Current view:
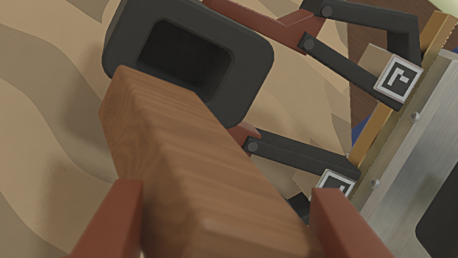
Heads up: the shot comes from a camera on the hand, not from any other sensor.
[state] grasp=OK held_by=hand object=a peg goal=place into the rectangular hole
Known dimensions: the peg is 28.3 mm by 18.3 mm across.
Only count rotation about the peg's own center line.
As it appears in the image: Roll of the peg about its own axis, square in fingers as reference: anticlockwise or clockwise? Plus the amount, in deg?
clockwise, 24°
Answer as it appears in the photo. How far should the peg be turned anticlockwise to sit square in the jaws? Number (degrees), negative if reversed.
24
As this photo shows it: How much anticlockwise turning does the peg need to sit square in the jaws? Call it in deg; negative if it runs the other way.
24
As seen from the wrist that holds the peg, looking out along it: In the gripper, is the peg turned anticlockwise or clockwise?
clockwise
